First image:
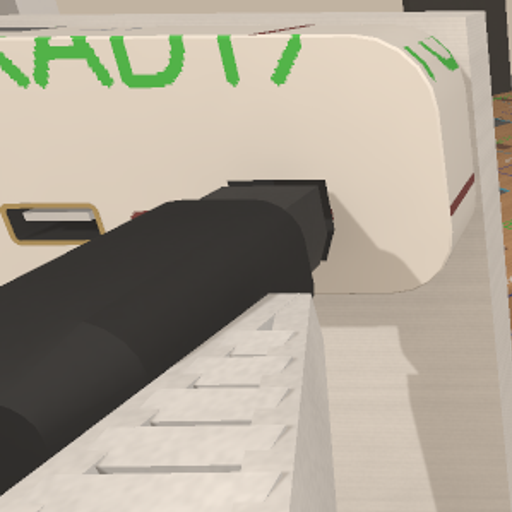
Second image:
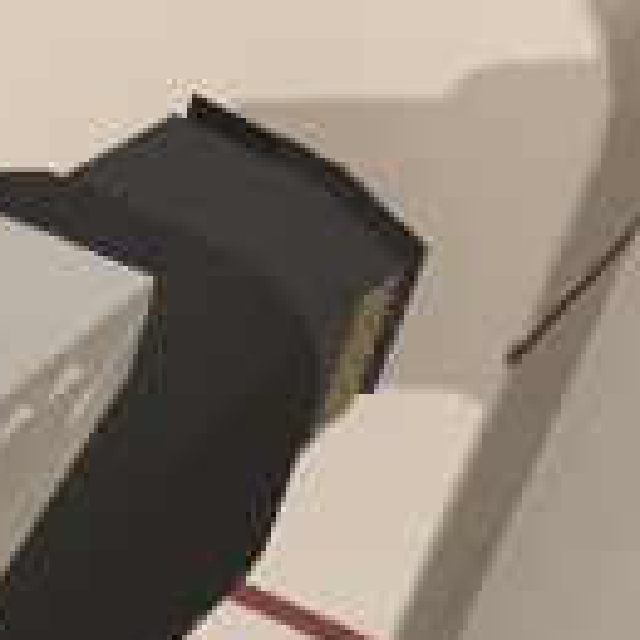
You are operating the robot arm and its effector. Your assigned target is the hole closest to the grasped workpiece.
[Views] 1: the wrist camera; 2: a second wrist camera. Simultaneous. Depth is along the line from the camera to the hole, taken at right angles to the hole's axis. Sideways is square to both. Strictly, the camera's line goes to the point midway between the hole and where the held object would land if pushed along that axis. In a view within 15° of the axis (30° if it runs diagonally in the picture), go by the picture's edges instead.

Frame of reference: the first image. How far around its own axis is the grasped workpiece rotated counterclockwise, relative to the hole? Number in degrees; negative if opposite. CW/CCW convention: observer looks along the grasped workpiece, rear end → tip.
0
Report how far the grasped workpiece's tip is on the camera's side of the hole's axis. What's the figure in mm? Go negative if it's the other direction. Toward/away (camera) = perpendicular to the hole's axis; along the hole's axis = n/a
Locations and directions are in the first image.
0
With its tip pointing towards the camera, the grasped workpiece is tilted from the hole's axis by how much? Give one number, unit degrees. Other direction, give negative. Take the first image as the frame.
0
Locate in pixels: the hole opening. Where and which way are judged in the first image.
(285, 221)
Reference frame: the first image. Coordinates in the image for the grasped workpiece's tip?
(280, 225)
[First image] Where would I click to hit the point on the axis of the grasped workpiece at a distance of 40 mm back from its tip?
(28, 416)
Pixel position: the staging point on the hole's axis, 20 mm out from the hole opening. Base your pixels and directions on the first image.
(197, 288)
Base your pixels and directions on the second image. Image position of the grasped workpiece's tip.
(263, 277)
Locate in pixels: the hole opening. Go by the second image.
(281, 265)
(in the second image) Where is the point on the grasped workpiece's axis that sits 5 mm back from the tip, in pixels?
(202, 323)
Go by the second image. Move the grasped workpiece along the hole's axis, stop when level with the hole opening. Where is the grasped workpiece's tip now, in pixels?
(281, 265)
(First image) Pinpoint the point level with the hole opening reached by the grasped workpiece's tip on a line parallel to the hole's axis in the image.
(285, 221)
